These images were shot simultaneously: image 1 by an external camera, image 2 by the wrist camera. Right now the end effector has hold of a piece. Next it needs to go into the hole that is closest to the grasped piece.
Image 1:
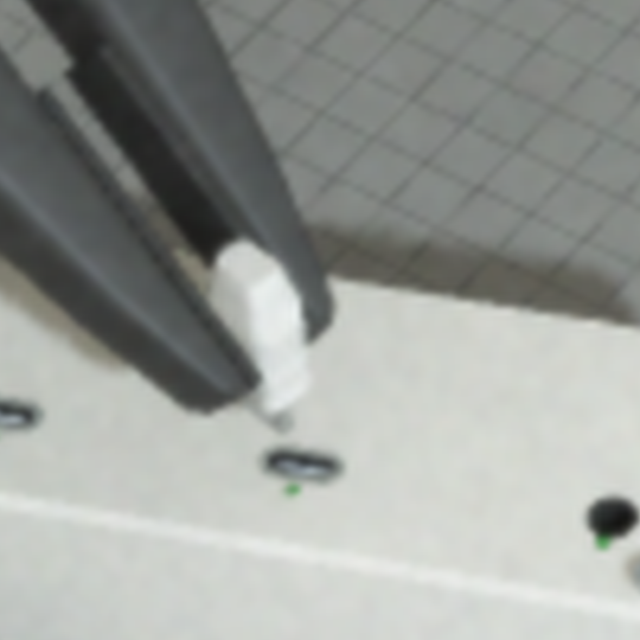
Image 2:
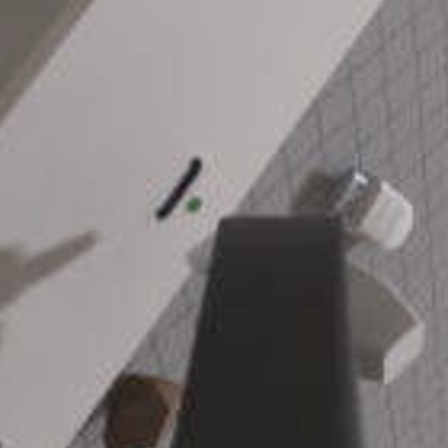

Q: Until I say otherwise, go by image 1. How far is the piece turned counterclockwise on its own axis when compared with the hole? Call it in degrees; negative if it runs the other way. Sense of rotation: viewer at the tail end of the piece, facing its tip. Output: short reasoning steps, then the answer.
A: Across its tip, its midline runs from [261, 421] to [275, 410]
Matched to the hole, that would run from [265, 423] to [271, 408]
So it's rolled about 29° clockwise
=> -29
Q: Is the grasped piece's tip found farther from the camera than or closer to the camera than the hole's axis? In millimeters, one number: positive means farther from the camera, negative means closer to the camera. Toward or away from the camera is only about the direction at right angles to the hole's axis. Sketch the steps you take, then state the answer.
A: Image 1: tip at [268, 416], hole at [302, 464]
Image 2: tip at [209, 242], hole at [178, 188]
Let g be the gap along the axis, d the offset away from image 1's camera, and s the offset to the right in image 1
s ≈ -3.3 mm
In image 1 it looks 6.7 mm out along the axis: 0.65 g + 0.76 d = 6.7
In image 2 it looks 6.2 mm out along the axis: 0.82 g - 0.56 d - 0.14 s = 6.2
Solving: g = 8.2 mm, d = 1.8 mm
=> 1.8
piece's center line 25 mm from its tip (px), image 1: [250, 282]
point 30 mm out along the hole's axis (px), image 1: [277, 306]
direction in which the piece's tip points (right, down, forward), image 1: [0.05, 0.58, 0.82]
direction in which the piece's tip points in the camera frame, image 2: [-0.78, -0.42, 0.47]
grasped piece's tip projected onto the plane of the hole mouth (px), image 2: [159, 212]
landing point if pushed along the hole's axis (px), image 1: [275, 458]
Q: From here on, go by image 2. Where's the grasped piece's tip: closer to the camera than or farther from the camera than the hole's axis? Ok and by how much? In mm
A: closer, 0.9 mm
